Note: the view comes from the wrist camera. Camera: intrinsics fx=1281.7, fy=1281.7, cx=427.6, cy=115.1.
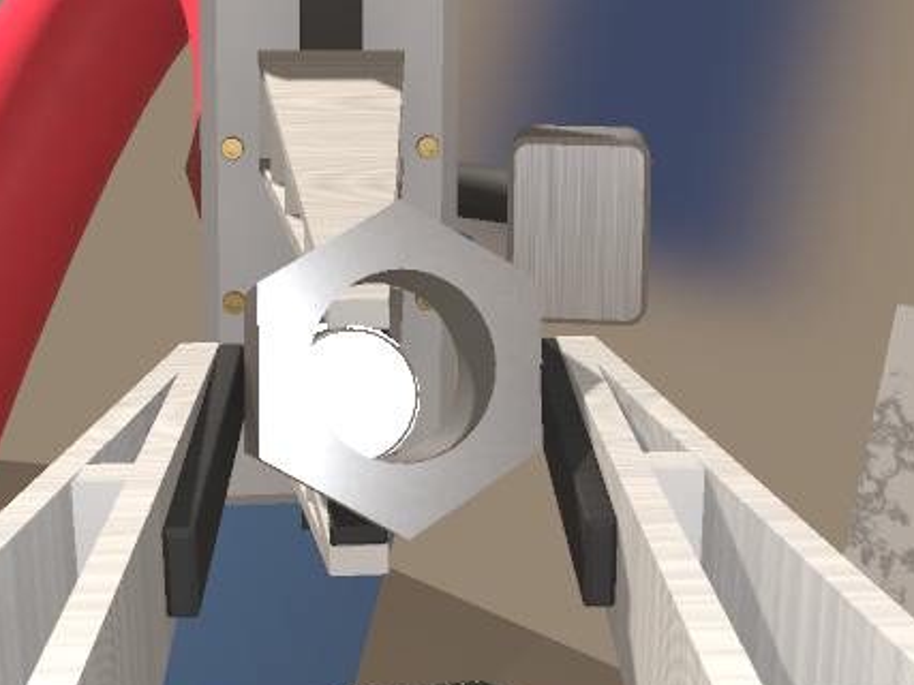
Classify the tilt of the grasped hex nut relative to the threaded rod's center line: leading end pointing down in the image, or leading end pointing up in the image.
Down

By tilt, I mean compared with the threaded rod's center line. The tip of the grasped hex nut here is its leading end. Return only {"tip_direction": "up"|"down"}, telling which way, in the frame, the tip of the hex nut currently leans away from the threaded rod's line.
{"tip_direction": "down"}

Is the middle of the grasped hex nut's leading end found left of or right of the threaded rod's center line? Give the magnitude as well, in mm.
Right, 1.5 mm

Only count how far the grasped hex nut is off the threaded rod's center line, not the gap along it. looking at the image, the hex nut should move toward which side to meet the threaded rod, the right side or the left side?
the left side

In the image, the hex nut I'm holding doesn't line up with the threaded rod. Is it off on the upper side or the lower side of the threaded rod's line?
upper

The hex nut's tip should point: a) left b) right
b
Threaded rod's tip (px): (351, 396)
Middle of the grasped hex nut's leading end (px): (374, 369)
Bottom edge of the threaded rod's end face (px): (350, 461)
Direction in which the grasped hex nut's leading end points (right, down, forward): [-0.23, 0.22, 0.95]

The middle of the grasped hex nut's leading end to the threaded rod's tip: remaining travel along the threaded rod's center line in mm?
Can't tell exactly from nearly end-on: about 11 to 27 mm. A look from the side would help.
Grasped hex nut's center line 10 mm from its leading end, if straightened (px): (381, 376)
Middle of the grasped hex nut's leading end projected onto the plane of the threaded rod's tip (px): (364, 358)
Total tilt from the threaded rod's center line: 9.2°
